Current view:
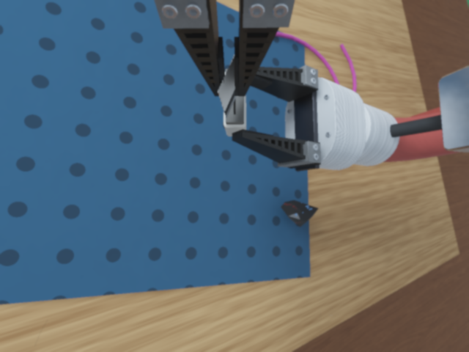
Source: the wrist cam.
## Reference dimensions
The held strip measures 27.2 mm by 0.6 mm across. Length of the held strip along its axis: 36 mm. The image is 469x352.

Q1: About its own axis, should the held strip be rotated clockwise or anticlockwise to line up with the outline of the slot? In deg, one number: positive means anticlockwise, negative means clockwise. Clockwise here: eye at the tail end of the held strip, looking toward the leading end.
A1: 23

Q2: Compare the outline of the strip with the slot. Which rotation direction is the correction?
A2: Counterclockwise

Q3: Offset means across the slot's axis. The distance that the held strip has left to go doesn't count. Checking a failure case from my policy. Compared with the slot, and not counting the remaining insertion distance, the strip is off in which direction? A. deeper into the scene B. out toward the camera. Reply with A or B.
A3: B

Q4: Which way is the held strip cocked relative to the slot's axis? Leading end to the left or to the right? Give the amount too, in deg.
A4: 2 degrees right

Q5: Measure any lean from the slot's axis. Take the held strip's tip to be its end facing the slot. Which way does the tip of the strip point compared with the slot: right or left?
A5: Right

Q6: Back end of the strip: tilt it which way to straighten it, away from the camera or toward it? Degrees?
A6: Toward the camera, 5°

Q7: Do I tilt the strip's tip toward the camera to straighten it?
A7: No.

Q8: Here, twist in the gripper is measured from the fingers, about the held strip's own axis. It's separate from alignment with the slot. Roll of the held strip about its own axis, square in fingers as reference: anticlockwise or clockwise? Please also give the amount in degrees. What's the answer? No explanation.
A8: 23 degrees clockwise

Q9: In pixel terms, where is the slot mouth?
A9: [234, 95]

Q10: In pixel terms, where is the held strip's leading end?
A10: [234, 99]

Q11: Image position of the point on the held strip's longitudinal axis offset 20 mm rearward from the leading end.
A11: [231, 84]

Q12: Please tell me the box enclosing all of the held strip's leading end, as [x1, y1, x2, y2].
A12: [226, 83, 242, 117]

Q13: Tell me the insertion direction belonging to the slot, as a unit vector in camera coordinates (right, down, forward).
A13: [0.05, 0.10, 0.99]

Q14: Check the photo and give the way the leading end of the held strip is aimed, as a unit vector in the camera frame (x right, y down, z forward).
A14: [0.10, 0.18, 0.98]

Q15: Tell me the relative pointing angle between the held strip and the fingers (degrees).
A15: 9

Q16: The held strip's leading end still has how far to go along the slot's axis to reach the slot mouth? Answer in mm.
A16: 6.9 mm

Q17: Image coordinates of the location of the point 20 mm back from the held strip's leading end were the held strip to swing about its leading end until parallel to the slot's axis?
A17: [232, 87]

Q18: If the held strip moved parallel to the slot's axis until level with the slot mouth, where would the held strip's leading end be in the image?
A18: [234, 103]
